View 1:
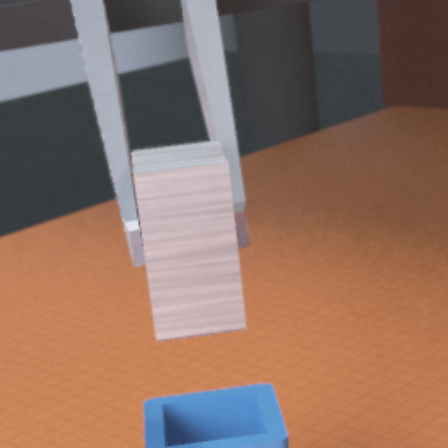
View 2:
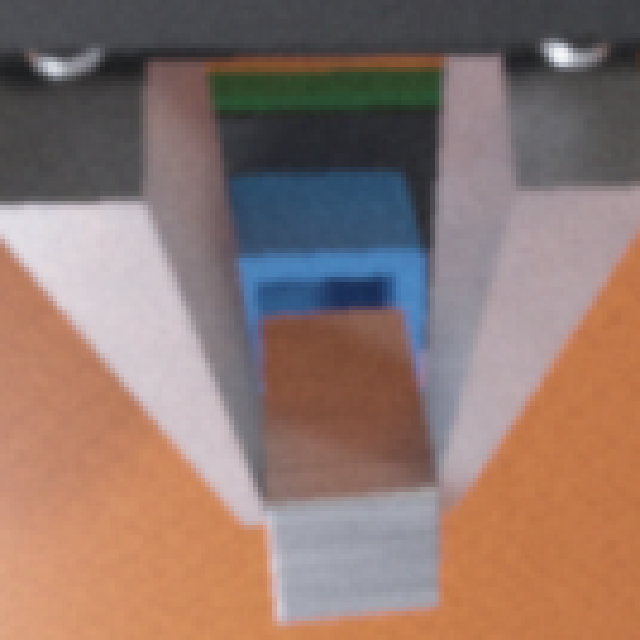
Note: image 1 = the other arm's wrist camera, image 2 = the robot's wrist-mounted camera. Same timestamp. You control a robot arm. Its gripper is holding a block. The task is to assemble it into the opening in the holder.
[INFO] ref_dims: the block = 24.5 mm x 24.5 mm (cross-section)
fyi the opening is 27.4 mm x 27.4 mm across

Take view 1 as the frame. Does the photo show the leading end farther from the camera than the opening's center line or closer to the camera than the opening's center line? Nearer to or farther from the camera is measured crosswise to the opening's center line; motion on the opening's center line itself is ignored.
farther
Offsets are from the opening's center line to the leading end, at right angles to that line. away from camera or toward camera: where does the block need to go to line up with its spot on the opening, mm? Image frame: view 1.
toward camera, 11 mm
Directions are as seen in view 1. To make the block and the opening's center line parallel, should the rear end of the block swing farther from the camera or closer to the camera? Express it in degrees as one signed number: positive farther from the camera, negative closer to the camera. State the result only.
1
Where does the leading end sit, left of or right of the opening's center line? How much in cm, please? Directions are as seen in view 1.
0.1 cm left
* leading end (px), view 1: [198, 320]
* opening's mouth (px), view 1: [212, 418]
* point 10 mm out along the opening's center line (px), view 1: [208, 385]
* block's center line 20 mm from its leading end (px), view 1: [190, 252]
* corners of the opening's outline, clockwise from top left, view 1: [162, 404], [255, 391], [266, 433], [164, 447]
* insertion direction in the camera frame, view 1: [0.10, 0.94, 0.34]
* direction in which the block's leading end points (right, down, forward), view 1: [0.10, 0.93, 0.35]
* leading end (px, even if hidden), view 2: [334, 368]
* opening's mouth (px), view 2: [328, 337]
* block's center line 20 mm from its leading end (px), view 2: [343, 440]
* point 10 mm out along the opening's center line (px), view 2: [332, 366]
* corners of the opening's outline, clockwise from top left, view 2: [254, 281], [397, 274], [397, 387], [263, 396]
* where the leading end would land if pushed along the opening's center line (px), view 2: [325, 291]
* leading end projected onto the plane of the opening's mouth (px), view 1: [208, 402]
